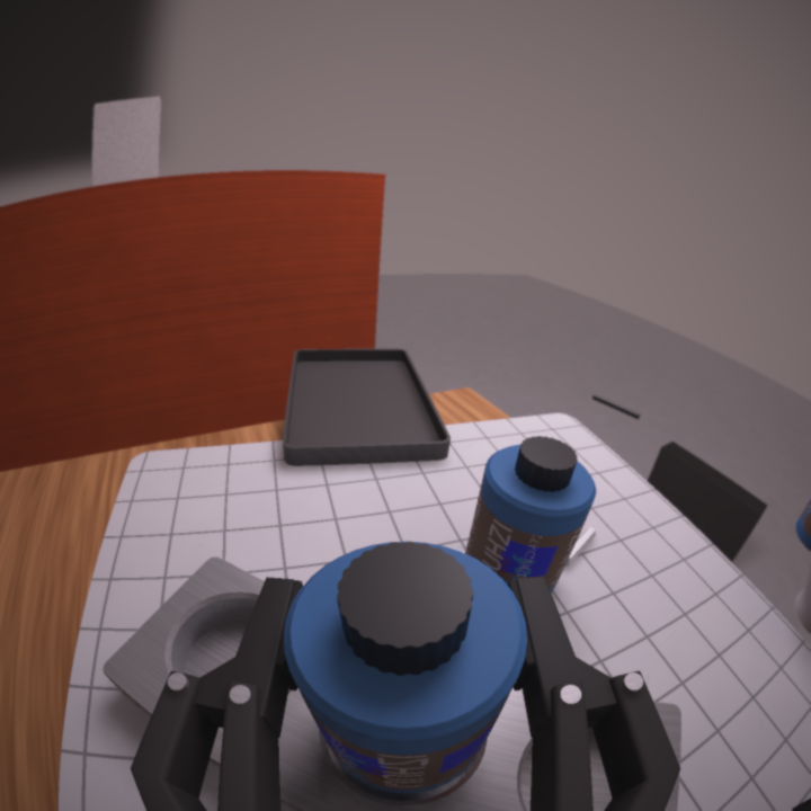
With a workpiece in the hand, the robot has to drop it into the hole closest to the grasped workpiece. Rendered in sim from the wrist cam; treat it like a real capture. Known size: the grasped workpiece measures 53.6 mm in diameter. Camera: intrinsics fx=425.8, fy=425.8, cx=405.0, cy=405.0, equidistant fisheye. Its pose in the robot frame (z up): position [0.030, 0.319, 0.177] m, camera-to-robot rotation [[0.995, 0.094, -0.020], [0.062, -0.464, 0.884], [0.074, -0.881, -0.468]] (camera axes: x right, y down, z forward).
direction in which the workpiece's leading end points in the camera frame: [0.00, 0.88, 0.47]
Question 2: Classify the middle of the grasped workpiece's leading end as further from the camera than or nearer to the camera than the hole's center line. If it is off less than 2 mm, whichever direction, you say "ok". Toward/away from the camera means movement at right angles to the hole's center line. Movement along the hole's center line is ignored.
ok
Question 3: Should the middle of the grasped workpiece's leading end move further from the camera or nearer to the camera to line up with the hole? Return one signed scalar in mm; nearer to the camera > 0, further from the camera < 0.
0
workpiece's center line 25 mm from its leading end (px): [405, 695]
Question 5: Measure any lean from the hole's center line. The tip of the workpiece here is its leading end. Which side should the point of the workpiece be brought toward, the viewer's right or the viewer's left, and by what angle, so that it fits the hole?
The viewer's left, 4°
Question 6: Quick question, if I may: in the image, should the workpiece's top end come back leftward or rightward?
It should come back 4° rightward.
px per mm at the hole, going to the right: 2.8
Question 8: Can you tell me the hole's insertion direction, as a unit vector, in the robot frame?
[0.00, 0.00, -1.00]
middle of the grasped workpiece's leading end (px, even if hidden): [405, 722]
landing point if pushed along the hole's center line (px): [404, 729]
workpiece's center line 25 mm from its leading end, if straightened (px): [412, 695]
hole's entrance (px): [404, 728]
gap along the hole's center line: 8 mm
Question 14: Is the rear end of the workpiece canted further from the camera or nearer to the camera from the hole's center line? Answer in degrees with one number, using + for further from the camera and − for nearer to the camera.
-1
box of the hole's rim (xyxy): [325, 664, 481, 800]
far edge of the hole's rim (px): [419, 666]
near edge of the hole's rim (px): [386, 798]
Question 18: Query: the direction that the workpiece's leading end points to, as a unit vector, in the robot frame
[0.08, 0.01, -1.00]
